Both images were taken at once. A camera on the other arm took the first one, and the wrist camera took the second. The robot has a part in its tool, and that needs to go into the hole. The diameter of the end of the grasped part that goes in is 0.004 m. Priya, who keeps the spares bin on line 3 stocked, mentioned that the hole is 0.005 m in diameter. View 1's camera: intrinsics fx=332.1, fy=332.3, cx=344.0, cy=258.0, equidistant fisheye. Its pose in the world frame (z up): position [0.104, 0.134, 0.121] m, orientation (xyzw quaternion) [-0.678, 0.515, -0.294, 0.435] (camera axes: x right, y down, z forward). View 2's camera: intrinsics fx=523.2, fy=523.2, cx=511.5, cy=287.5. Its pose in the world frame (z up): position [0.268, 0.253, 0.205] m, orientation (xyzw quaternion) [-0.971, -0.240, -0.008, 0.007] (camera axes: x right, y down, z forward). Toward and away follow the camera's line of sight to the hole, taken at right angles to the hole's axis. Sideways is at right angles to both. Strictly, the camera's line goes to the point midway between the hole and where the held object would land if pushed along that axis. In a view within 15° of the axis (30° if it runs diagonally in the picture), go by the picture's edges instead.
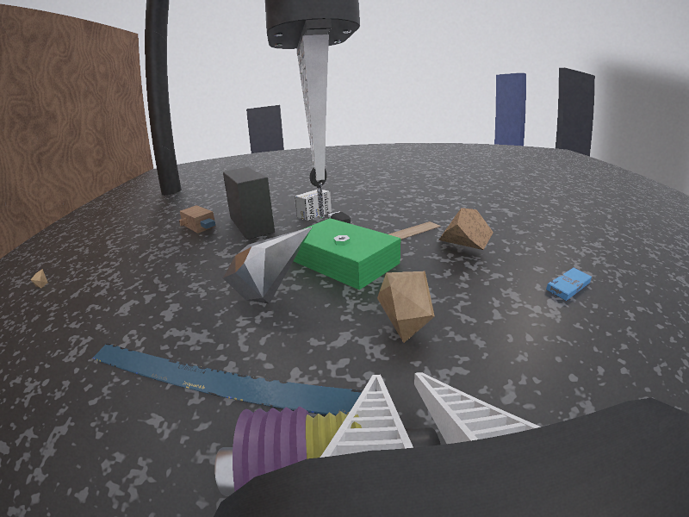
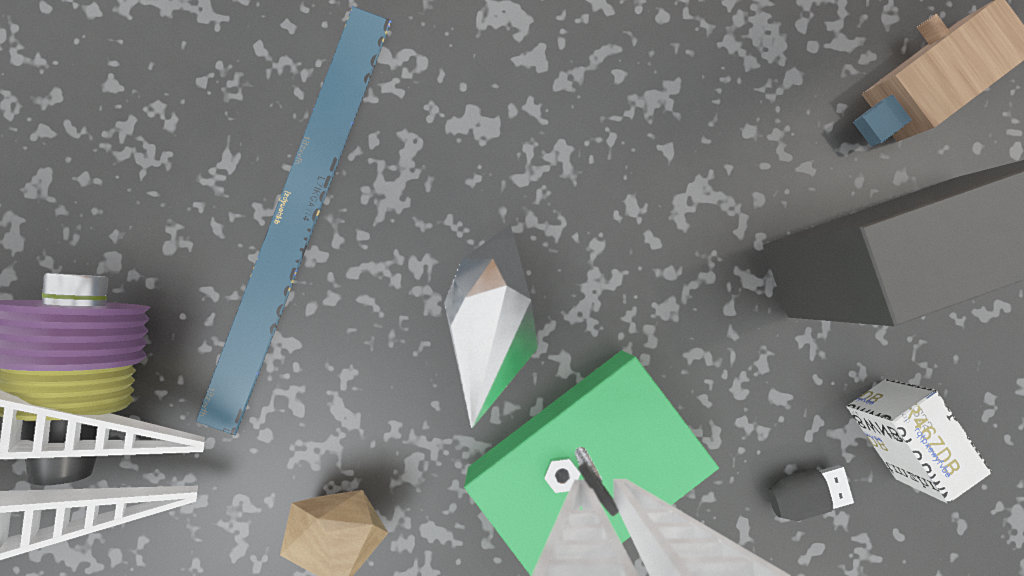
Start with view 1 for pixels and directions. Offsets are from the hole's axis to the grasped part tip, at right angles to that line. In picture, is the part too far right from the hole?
No
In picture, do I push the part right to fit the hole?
Yes
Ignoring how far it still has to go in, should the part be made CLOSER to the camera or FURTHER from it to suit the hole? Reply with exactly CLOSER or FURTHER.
CLOSER
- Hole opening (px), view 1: x=341, y=238
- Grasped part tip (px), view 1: x=321, y=217
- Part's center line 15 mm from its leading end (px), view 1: x=320, y=197
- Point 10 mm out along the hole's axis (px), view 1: x=340, y=225
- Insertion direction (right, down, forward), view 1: [0.05, 0.89, 0.45]
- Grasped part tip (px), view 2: x=580, y=452
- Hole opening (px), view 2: x=562, y=476
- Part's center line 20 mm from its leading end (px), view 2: x=591, y=475
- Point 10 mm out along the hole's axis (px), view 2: x=566, y=486
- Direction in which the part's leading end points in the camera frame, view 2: [-0.02, 0.01, 1.00]
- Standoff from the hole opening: 16.6 mm
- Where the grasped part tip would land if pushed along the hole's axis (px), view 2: x=573, y=438
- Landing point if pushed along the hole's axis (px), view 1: x=323, y=238
